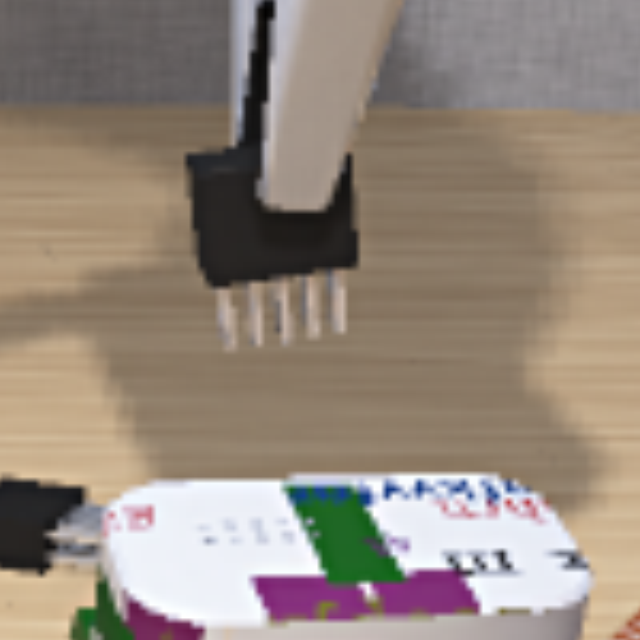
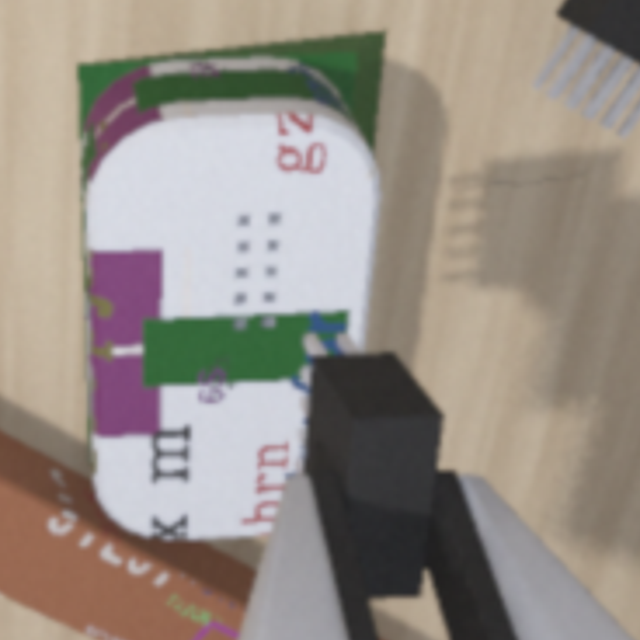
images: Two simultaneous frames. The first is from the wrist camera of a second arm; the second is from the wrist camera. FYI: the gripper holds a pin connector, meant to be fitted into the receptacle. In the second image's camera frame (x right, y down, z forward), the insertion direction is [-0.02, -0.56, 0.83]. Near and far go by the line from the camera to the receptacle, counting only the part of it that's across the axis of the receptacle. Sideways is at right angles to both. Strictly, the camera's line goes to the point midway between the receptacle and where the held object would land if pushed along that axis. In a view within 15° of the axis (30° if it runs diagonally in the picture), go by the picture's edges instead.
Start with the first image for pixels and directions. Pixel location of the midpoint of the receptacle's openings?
(259, 530)

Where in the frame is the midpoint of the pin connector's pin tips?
(283, 334)

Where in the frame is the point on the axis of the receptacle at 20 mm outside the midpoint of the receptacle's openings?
(274, 387)

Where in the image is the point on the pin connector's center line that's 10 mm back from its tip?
(277, 258)

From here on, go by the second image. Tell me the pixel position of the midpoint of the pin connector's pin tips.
(320, 400)

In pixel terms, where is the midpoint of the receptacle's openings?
(257, 273)

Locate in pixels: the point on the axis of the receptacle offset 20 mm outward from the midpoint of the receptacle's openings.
(285, 361)

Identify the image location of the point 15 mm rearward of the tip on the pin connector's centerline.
(362, 467)

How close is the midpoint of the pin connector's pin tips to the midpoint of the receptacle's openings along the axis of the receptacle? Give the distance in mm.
26 mm

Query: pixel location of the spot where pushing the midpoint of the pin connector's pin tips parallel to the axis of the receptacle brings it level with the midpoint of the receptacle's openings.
(280, 282)

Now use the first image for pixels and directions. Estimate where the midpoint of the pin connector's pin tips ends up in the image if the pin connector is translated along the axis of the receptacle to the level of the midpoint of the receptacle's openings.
(264, 518)

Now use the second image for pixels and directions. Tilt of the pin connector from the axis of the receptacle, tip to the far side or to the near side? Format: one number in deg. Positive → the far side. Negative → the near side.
7

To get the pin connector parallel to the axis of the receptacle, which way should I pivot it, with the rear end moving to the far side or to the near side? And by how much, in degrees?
7° to the far side

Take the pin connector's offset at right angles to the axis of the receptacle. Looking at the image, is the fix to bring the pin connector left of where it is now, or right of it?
The fix is to bring it left.

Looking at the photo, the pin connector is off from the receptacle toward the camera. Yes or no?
No

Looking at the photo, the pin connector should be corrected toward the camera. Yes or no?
Yes
